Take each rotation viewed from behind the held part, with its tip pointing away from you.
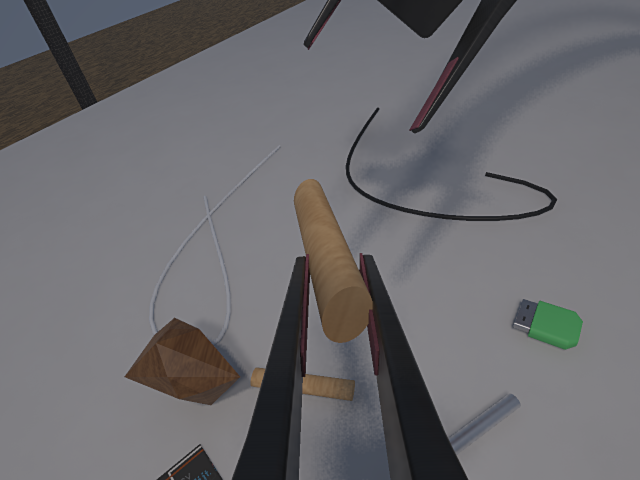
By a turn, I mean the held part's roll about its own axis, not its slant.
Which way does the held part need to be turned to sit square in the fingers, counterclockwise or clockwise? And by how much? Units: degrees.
18° counterclockwise

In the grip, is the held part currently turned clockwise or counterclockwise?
clockwise
